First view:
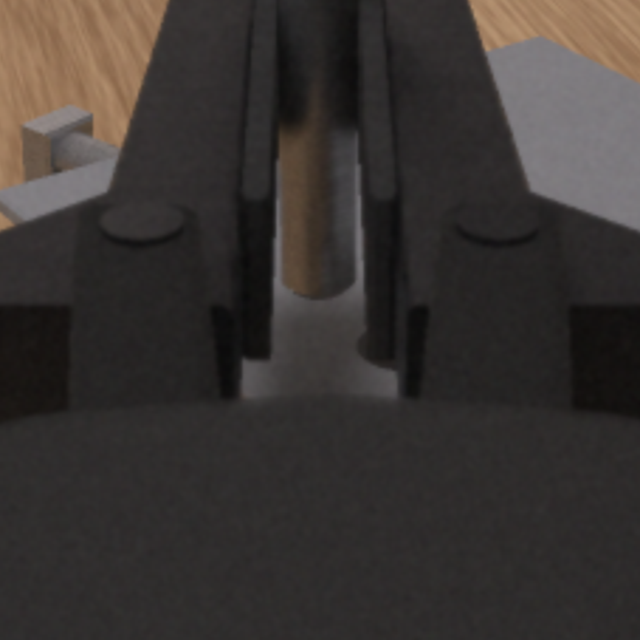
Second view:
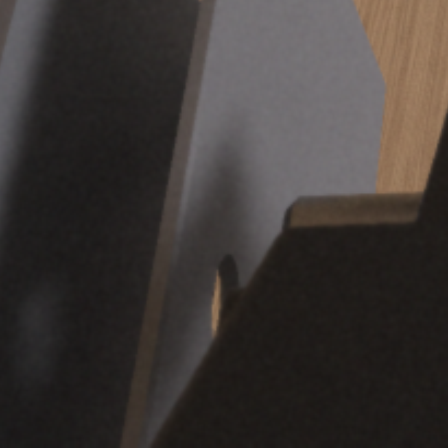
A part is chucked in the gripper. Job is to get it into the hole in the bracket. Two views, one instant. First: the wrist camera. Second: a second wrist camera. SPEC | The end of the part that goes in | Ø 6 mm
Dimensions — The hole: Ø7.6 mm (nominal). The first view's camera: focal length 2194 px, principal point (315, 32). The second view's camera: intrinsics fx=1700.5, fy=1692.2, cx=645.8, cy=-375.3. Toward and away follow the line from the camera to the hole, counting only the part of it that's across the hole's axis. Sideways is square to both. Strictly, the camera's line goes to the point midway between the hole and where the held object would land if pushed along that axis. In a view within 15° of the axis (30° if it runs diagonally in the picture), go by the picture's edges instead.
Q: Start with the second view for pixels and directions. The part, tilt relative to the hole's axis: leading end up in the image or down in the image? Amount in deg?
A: 0°

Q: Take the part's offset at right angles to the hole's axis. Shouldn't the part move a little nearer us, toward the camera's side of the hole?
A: No

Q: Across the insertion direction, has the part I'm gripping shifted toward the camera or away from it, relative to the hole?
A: It has shifted toward the camera.

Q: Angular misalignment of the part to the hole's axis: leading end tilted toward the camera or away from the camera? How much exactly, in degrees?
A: 0°

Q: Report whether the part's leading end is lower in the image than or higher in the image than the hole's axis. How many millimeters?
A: 4.9 mm higher

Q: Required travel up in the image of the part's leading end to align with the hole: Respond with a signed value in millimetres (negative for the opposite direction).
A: -4.9
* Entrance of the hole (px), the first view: (403, 346)
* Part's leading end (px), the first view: (318, 286)
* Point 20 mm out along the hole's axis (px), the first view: (407, 116)
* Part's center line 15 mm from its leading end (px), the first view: (318, 109)
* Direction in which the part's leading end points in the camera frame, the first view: [0.00, 0.93, 0.37]
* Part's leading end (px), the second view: (288, 236)
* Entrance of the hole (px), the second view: (225, 303)
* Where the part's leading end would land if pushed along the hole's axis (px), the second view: (212, 238)
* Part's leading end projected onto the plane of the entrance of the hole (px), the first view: (318, 354)

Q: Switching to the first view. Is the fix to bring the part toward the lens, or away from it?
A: Away from the lens, 1.4 mm.

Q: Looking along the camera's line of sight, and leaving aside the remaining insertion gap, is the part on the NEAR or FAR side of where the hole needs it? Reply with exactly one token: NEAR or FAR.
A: NEAR
